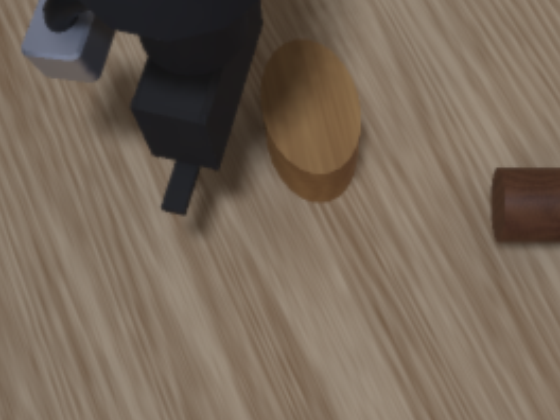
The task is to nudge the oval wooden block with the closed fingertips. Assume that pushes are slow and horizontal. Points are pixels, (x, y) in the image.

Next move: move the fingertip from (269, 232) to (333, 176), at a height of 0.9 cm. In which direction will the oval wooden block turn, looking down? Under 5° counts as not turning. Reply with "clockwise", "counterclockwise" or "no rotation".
counterclockwise
